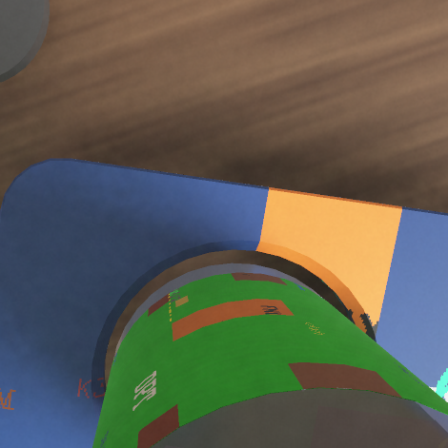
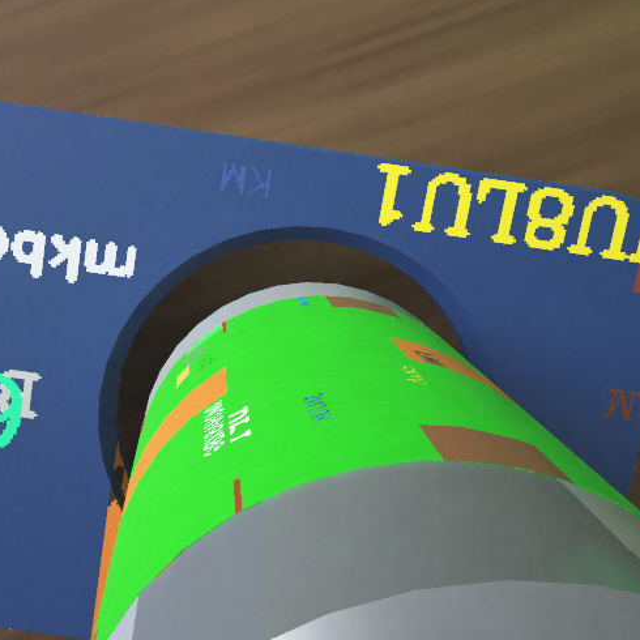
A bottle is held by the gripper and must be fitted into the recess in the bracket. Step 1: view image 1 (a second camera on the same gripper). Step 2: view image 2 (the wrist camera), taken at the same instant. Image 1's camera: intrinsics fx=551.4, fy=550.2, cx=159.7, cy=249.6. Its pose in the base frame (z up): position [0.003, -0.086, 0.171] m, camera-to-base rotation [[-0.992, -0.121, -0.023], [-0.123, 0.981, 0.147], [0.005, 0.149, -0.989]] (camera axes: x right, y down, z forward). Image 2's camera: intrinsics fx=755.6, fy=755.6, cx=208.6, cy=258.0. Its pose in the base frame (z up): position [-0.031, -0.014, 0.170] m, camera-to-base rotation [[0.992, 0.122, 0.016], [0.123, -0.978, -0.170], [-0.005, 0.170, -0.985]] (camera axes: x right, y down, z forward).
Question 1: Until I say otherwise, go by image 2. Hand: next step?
It's lined up and straight, so slide it straight in.
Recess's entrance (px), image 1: (236, 383)
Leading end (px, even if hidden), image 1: (231, 378)
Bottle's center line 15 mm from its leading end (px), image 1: (244, 417)
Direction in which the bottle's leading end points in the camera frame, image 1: [0.00, -0.16, 0.99]
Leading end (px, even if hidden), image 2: (306, 439)
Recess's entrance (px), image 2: (297, 424)
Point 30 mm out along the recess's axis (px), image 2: (333, 551)
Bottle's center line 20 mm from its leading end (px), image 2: (331, 516)
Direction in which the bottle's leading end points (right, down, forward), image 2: [0.00, -0.16, 0.99]
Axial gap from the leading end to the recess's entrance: 1.4 mm
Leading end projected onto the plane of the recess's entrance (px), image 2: (305, 435)
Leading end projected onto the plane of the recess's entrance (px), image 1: (230, 375)
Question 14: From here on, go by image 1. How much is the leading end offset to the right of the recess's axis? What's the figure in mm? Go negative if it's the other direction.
-0.5
